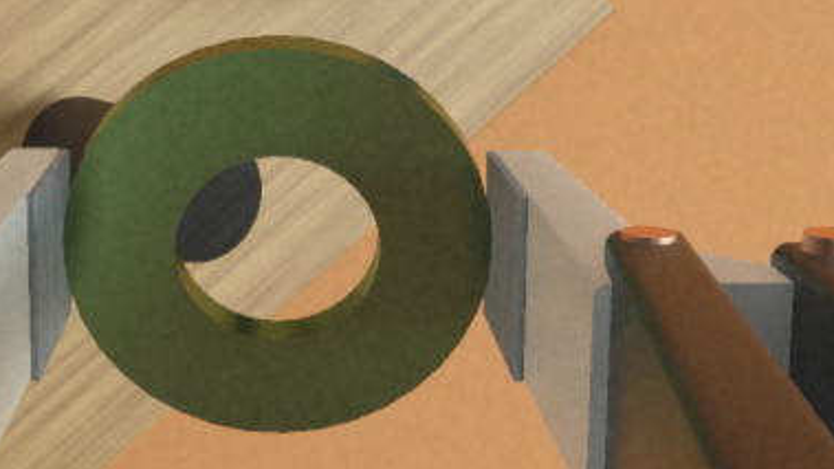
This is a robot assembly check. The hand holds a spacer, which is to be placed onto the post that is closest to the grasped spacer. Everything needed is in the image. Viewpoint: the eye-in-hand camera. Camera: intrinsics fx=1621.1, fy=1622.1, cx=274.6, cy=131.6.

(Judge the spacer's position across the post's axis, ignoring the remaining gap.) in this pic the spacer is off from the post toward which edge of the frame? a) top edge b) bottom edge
b

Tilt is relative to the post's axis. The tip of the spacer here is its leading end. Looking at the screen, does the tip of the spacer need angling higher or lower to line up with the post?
Lower

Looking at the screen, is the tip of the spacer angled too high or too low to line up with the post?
Too high

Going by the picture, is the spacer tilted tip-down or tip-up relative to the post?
tip-up

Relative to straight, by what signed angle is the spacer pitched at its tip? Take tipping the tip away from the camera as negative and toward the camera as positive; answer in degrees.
-20°

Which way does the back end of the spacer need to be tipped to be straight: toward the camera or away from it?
The back end needs to be tipped away from the camera.

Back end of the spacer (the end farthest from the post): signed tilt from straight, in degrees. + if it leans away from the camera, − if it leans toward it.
-20°

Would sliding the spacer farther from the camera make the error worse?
Yes

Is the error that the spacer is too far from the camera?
Yes

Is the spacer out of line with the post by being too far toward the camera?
No
